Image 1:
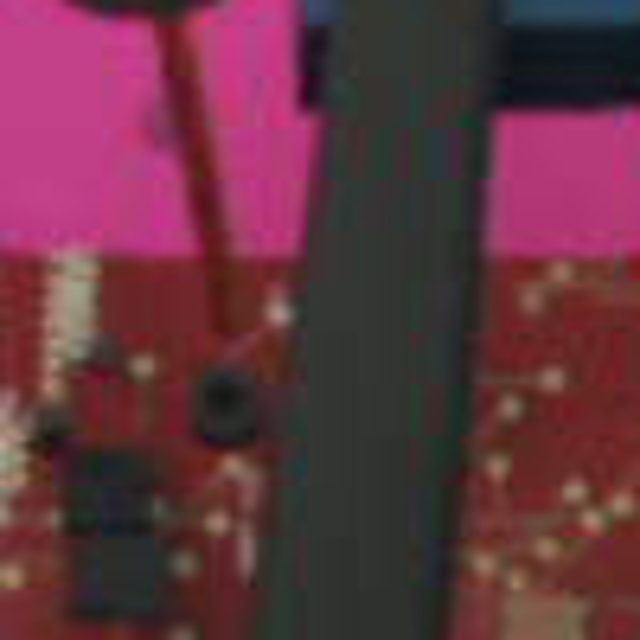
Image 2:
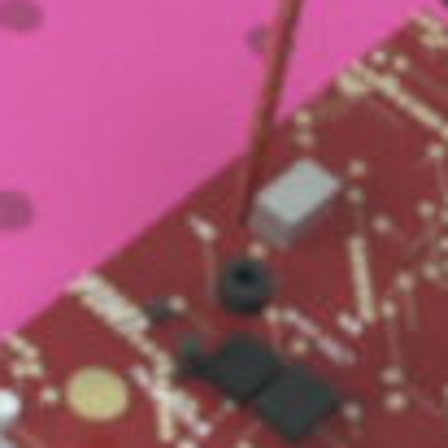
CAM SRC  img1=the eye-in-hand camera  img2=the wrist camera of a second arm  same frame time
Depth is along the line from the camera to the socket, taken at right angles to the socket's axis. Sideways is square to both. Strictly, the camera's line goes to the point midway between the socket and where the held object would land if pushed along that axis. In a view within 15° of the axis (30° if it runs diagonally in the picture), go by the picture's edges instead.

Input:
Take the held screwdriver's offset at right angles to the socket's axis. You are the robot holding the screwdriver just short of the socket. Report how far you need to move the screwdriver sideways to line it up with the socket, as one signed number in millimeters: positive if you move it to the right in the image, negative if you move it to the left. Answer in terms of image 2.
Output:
+3.2 mm

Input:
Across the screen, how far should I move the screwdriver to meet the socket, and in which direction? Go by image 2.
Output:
3.2 mm to the right

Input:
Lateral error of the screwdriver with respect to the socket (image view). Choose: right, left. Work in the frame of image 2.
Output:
Left

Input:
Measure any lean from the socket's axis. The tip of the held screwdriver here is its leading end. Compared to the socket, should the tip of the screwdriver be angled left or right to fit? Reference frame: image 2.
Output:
Left.

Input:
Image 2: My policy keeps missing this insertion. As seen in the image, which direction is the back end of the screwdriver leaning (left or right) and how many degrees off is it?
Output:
Left, 2.3 degrees

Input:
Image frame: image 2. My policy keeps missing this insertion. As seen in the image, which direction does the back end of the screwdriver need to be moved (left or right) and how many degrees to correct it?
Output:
Right, 2.3 degrees

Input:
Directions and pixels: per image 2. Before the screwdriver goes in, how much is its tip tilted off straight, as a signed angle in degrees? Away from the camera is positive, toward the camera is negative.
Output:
+4.3°

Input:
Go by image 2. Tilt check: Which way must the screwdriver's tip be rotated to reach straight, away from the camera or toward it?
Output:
The tip must be rotated 4.3° toward the camera.

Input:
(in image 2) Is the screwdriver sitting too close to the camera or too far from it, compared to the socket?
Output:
Too far
